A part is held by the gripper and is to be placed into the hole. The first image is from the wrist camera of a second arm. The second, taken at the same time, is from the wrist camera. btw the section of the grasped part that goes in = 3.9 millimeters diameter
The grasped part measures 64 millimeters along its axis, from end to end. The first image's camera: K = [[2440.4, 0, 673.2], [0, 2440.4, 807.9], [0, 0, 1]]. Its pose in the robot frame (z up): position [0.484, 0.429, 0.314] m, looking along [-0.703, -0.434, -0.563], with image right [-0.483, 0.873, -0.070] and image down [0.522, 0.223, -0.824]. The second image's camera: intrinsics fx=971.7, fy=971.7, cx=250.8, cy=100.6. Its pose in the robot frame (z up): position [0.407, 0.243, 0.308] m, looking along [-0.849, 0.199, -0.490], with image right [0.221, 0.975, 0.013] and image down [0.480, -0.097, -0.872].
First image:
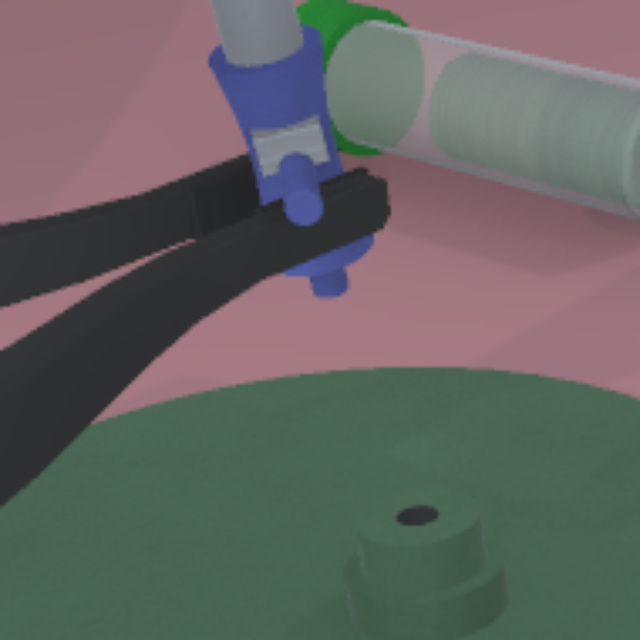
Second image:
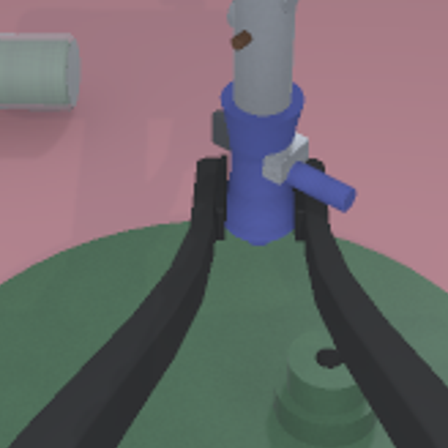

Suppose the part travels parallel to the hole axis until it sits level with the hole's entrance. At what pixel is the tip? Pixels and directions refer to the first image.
x=361, y=478
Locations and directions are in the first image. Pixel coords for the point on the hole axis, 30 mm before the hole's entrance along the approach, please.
x=379, y=252
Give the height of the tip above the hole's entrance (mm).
22.4 mm
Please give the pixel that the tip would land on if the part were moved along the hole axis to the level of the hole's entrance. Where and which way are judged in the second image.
x=256, y=345
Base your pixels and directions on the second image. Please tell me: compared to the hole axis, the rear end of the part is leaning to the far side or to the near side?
near side
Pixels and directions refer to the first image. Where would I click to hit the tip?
x=331, y=289
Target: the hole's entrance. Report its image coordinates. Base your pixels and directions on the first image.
x=417, y=515
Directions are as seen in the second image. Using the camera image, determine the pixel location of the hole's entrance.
x=329, y=357
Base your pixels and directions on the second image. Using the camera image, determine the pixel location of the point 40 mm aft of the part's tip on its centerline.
x=264, y=18
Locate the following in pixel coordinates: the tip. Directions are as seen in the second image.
x=258, y=237
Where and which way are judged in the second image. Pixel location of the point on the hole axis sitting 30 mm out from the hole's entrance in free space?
x=339, y=208
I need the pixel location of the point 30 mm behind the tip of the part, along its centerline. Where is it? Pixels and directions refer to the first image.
x=257, y=20
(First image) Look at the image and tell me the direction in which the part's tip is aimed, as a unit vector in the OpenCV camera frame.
[0.16, 0.75, 0.64]
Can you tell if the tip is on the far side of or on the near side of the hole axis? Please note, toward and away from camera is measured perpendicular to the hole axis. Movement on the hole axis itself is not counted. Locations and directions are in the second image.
far side
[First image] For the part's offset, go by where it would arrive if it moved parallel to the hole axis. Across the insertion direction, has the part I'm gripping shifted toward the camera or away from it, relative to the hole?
It has shifted away from the camera.
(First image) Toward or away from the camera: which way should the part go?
Toward the camera
